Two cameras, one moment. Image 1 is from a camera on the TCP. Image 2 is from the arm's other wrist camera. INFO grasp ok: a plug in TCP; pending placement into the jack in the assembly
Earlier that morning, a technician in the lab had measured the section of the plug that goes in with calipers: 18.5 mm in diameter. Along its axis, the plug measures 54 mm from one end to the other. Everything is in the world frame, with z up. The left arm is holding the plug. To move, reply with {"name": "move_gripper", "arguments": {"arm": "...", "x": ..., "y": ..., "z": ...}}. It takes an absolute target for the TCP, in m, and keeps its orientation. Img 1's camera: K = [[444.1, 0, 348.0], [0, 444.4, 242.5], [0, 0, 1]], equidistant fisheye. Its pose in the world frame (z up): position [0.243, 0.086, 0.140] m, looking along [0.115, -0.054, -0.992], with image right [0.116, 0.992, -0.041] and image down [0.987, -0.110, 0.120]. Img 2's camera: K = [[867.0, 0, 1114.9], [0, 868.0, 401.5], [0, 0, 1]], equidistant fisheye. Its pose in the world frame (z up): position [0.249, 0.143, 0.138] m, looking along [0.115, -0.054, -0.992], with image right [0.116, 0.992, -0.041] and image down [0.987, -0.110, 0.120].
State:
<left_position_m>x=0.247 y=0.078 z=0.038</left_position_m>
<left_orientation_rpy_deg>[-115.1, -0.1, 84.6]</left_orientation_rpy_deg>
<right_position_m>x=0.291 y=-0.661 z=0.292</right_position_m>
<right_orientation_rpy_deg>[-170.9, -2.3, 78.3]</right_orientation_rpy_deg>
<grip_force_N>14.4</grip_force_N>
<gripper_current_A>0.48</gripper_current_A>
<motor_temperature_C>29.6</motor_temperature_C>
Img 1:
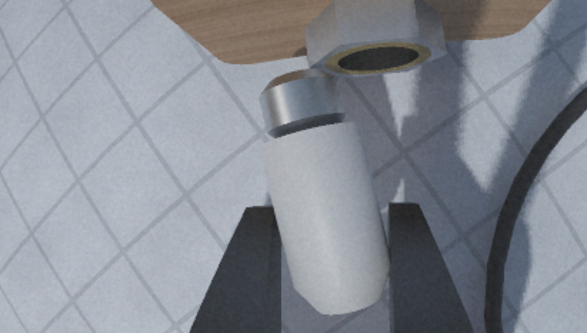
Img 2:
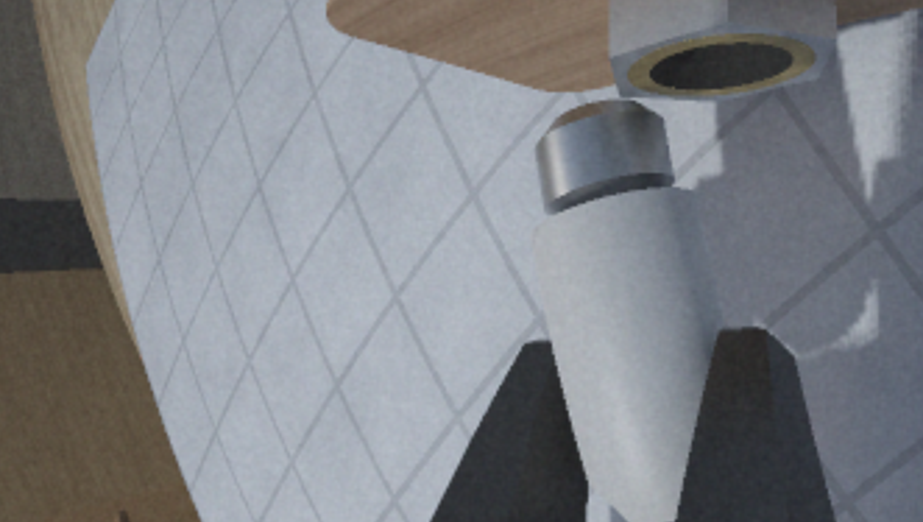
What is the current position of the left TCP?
x=0.247 y=0.078 z=0.038
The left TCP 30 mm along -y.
{"name": "move_gripper", "arguments": {"arm": "left", "x": 0.247, "y": 0.048, "z": 0.038}}
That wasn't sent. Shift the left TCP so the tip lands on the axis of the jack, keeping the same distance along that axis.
{"name": "move_gripper", "arguments": {"arm": "left", "x": 0.247, "y": 0.097, "z": 0.037}}
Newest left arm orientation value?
[-115.1, -0.1, 84.6]
